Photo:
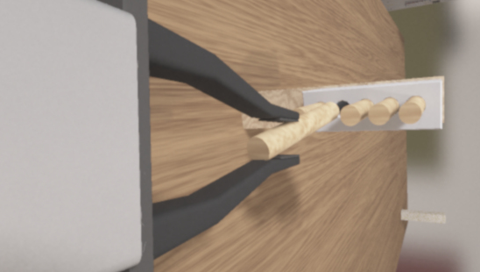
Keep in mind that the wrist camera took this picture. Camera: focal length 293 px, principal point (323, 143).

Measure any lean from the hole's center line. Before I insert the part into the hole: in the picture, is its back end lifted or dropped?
Dropped
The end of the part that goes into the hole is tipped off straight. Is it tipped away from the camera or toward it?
toward
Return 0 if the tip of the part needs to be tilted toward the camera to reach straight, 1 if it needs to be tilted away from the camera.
1
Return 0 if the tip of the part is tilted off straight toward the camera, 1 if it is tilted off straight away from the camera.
0
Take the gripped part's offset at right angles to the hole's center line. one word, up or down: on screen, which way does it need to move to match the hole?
down
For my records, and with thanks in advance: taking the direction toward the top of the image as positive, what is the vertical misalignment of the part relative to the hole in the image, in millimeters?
+1.7 mm
